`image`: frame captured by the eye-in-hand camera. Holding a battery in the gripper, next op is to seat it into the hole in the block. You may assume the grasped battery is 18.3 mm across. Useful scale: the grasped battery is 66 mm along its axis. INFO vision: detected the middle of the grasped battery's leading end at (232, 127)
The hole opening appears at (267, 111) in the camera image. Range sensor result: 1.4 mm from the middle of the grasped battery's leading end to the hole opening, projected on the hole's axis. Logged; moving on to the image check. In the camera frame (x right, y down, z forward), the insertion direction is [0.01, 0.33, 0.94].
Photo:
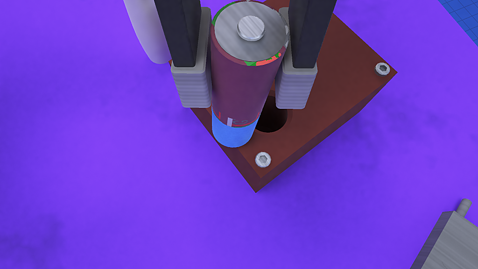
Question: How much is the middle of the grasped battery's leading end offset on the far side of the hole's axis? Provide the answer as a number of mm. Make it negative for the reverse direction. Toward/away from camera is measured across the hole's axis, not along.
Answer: -9.6
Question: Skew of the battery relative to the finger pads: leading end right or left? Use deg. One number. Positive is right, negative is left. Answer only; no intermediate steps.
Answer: -5
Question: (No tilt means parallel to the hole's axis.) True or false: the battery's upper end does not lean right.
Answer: false
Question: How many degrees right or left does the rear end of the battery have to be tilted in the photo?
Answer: 5° left.
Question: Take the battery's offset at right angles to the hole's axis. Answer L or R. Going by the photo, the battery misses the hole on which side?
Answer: L
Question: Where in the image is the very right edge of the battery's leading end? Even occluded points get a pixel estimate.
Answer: (253, 130)
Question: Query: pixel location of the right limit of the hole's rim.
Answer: (288, 113)
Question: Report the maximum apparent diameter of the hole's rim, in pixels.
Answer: 41 px
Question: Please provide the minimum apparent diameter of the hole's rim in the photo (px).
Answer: 37 px
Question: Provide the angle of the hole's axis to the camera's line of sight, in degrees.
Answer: 24 degrees
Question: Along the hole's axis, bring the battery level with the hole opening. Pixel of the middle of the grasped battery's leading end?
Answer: (232, 128)
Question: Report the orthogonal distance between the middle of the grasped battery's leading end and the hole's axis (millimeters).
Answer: 17.9 mm
